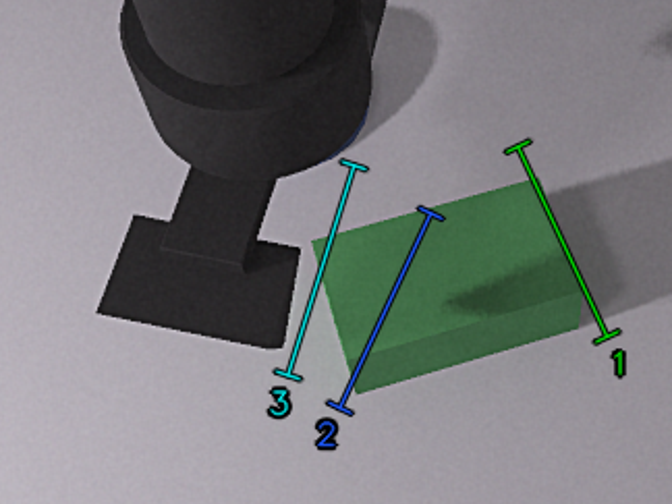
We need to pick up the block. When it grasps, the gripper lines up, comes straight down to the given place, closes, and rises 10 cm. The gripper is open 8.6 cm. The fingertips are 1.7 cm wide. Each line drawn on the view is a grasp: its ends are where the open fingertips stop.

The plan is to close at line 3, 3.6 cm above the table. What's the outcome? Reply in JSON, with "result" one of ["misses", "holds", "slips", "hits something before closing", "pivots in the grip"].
{"result": "misses"}
